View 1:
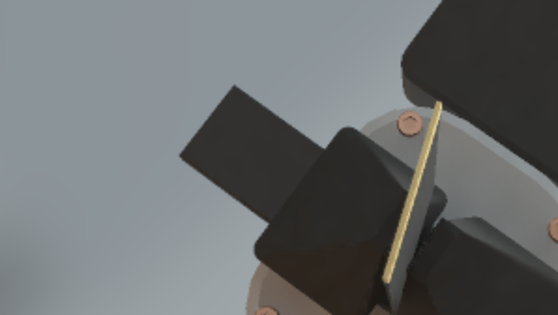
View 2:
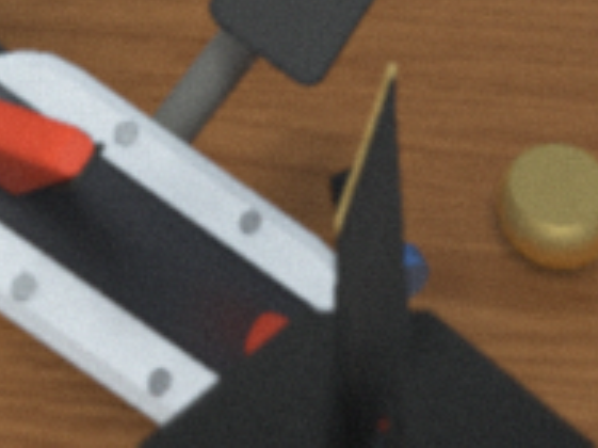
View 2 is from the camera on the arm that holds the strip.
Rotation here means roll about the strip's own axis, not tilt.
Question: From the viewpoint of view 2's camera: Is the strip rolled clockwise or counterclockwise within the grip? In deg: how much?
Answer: 19° clockwise
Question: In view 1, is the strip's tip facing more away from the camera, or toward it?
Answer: Toward
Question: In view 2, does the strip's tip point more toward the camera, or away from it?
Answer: Away
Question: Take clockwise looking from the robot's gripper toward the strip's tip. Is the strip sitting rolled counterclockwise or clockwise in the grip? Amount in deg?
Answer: 19° clockwise
